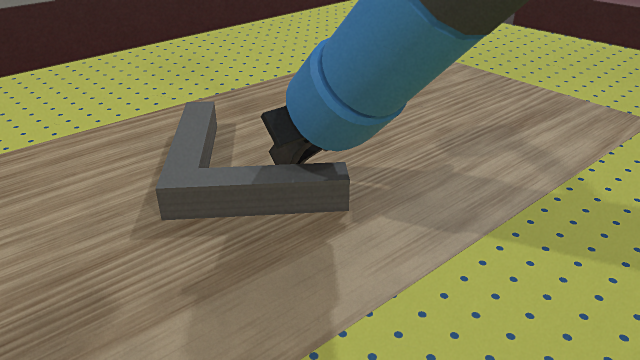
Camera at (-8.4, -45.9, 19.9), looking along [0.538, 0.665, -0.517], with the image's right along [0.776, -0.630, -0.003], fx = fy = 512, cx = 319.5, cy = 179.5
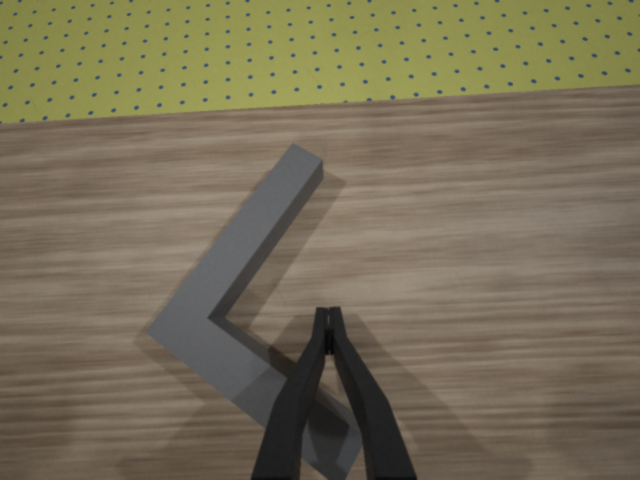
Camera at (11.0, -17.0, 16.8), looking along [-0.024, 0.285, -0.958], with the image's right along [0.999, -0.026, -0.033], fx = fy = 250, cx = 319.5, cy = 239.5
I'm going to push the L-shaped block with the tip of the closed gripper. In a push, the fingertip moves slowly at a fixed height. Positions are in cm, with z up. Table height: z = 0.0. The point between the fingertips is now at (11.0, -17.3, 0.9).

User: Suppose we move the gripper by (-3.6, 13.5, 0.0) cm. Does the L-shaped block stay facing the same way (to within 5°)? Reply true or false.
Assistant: false

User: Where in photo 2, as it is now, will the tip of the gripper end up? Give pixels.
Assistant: (275, 136)

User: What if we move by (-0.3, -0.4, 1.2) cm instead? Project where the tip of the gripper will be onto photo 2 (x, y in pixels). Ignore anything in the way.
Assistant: (324, 328)
